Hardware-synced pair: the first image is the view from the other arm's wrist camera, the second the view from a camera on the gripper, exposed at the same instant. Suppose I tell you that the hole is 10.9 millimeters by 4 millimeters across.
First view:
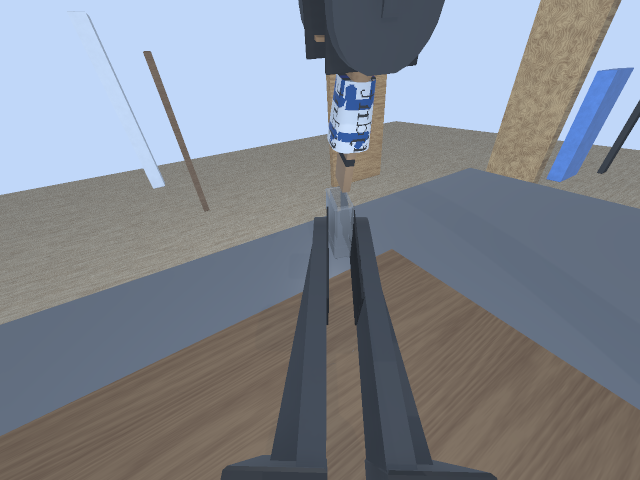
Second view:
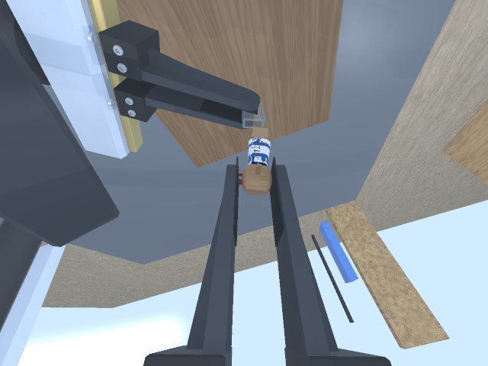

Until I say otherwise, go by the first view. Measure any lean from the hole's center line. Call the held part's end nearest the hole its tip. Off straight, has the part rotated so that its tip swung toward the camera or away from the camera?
Away from the camera

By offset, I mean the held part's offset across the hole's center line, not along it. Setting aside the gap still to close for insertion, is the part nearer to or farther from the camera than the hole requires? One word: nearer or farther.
farther

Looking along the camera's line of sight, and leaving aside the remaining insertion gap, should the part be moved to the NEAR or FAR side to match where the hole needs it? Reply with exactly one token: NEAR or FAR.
NEAR

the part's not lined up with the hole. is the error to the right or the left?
to the right

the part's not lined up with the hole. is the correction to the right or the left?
to the left

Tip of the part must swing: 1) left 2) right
2

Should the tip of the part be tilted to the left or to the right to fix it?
The tip should be tilted to the right.
